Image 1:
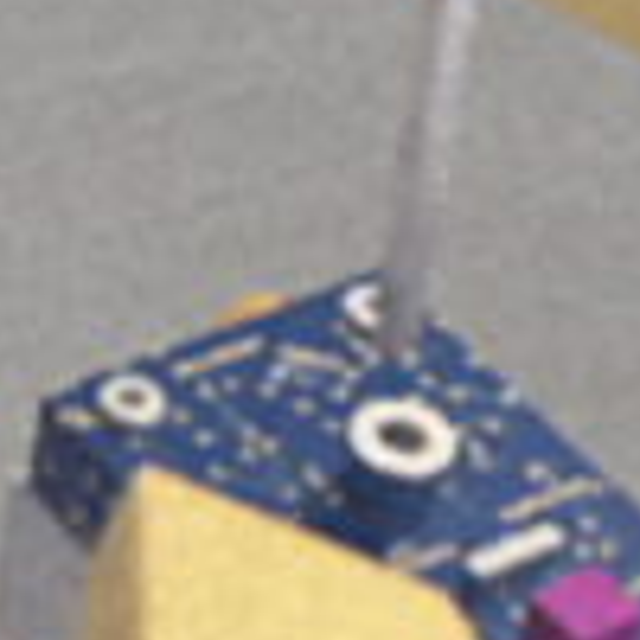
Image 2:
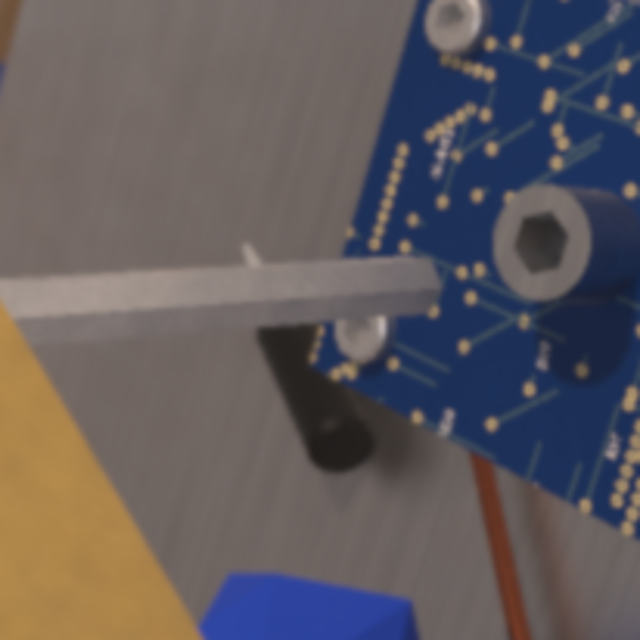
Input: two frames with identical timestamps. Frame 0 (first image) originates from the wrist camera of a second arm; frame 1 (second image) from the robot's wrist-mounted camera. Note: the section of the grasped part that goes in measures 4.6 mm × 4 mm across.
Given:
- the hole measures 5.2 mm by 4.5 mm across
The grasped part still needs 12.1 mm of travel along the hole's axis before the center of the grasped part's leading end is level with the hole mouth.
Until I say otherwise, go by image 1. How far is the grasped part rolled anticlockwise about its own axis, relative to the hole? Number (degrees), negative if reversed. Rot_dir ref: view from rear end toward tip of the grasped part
-16

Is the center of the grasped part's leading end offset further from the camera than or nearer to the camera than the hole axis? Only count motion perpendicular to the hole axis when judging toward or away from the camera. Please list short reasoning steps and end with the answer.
Image 1: tip at [395, 343], hole at [402, 436]
Image 2: tip at [420, 284], hole at [540, 242]
Let g be the gap along the axis, d the offset away from image 1's camera, and s the offset to the right in image 1
s ≈ -2.5 mm
In image 1 it looks 7.2 mm out along the axis: 0.76 g + 0.65 d = 7.2
In image 2 it looks 3.8 mm across the axis (down is positive): -0.89 d - 0.45 s = 3.8
Solving: g = 12.0 mm, d = -3.0 mm
=> Nearer

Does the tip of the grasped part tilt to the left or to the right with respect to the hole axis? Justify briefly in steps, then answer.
Tip at [395, 343]
30 mm back along its center line: [438, 58]
If it were straight, that would be at [468, 47]
The difference has a component of 26.2 px to the left
At about 13.13 px/mm, that's 26.2 / 13.13 = 2.0 mm
Its rear end leans asin(2.0 / 30) = 4° that way, so its tip points to the right
=> Right

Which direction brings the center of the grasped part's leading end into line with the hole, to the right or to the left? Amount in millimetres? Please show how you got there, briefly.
Tip at [395, 343], hole at [402, 436]
Gap along the axis ≈ 12.1 mm
Pushed straight in, it lands at [367, 452]
Its miss has a component of 30.1 px to the left
Scale that way ≈ 11.91 px/mm
Offset = 30.1 / 11.91 = 2.5 mm
=> Right, 2.5 mm

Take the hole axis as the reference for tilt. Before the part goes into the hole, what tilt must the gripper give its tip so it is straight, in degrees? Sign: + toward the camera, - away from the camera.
+4°
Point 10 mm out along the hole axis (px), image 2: [454, 234]
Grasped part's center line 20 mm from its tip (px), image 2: [217, 298]
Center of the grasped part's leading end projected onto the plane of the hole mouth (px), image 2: [526, 291]
